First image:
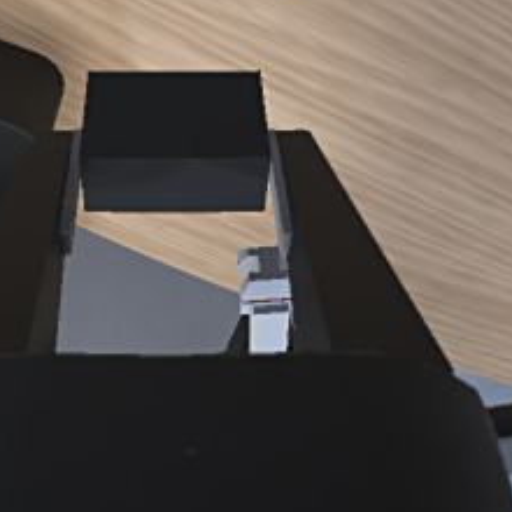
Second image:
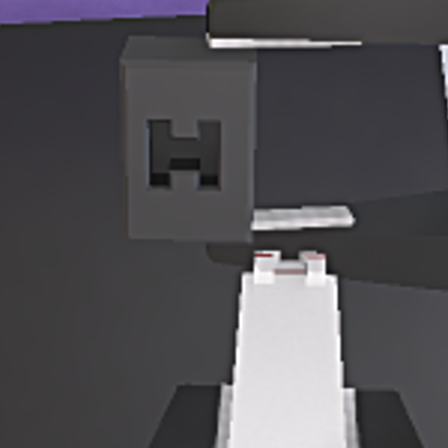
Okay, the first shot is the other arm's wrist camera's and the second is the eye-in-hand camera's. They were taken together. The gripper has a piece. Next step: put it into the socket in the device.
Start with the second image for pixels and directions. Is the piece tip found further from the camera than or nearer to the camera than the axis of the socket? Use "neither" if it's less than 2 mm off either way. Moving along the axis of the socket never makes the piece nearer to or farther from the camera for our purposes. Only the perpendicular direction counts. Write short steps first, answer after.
The second image: leading end at (289, 271), socket at (183, 155)
The first image: leading end at (268, 263), socket at (173, 168)
Let g be the gap along the axis, d the offset away from the second image's camera, and s the offset to the right in the second image
s ≈ 17.7 mm
In the second image it looks 16.3 mm out along the axis: 0.36 g + 0.92 d - 0.13 s = 16.3
In the first image it looks 17.8 mm out along the axis: 0.66 g - 0.01 d + 0.75 s = 17.8
Solving: g = 7.1 mm, d = 17.4 mm
Final answer: further
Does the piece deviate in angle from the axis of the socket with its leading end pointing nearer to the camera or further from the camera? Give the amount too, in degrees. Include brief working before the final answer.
Leading end at (289, 271)
30 mm back along its center line: (287, 380)
If it were straight, that would be at (297, 366)
The difference has a component of 14.4 px further from the camera
At about 5.94 px/mm, that's 14.4 / 5.94 = 2.4 mm
Its tail end leans asin(2.4 / 30) = 5° that way, so its leading end points nearer to the camera
Final answer: nearer, 5°
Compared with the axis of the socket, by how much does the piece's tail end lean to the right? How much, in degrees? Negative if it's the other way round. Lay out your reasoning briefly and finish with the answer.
Leading end at (289, 271)
30 mm back along its center line: (287, 380)
If it were straight, that would be at (297, 366)
The difference has a component of 9.5 px to the left
At about 7.11 px/mm, that's 9.5 / 7.11 = 1.3 mm
Its tail end leans asin(1.3 / 30) = 2° that way, so its leading end points to the right
Final answer: -2
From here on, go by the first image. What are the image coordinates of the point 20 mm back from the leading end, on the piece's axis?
(267, 314)
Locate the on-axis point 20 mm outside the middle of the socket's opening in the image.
(172, 230)
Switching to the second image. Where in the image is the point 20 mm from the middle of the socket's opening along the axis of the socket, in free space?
(176, 204)
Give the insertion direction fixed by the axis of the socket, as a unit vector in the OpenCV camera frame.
[-0.05, -0.27, 0.96]
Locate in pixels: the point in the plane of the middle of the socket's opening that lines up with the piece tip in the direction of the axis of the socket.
(287, 252)
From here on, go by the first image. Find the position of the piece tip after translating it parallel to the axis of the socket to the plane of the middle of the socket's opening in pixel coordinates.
(272, 240)
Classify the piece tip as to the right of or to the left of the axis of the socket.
right
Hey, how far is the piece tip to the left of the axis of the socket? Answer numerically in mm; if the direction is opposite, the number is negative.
-19.0
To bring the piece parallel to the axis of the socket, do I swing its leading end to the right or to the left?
right
